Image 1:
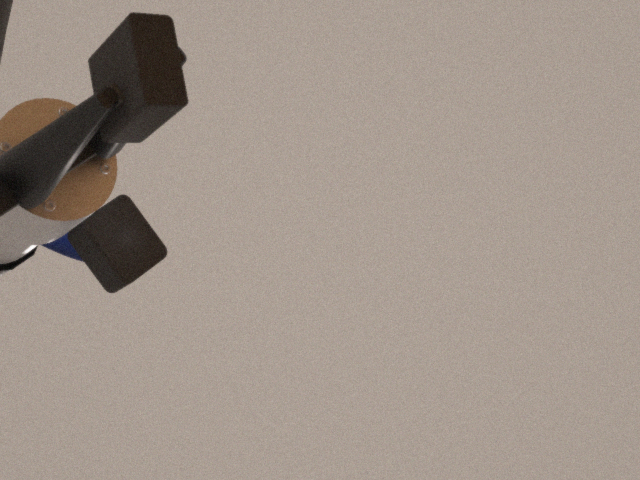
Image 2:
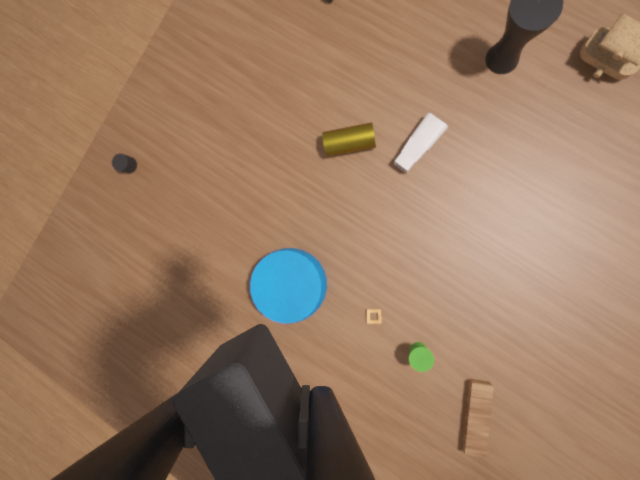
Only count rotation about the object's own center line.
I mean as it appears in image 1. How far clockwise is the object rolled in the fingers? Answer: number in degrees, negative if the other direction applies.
29.7

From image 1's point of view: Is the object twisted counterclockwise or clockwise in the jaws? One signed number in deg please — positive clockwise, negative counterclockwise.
29.7
